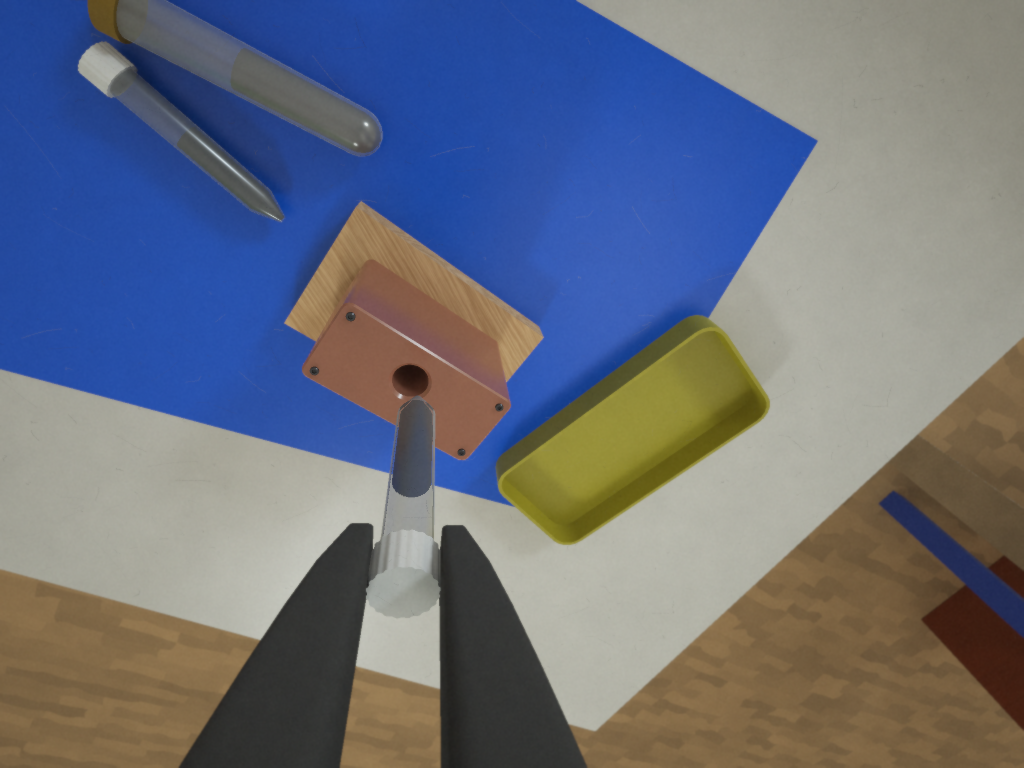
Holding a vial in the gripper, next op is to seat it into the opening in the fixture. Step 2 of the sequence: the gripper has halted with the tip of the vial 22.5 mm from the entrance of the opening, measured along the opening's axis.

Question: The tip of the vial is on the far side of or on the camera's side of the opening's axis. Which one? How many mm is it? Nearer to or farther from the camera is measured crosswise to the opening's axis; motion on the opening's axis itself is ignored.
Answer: camera's side, 4.0 mm

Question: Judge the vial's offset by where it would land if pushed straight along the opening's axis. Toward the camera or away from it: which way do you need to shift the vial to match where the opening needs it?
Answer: Away

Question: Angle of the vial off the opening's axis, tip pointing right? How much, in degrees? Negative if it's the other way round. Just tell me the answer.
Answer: -1

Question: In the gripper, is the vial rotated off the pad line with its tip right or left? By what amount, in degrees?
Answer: 0 degrees

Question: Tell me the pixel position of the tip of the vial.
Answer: (417, 399)

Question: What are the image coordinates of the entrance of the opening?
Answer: (410, 382)

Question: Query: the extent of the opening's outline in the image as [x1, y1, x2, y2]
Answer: [391, 366, 428, 398]

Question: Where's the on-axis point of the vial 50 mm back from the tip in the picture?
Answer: (412, 470)

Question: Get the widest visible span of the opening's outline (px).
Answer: 37 px

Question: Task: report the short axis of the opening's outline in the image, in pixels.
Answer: 32 px

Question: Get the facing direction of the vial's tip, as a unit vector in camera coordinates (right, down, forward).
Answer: [-0.12, -0.47, 0.88]

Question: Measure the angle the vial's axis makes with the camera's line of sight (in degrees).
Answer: 30 degrees

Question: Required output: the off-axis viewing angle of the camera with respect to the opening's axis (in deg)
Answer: 28 degrees

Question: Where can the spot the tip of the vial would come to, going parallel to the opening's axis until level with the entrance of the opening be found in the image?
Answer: (420, 376)

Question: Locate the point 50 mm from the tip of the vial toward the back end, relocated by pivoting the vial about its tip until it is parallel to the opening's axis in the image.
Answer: (410, 469)
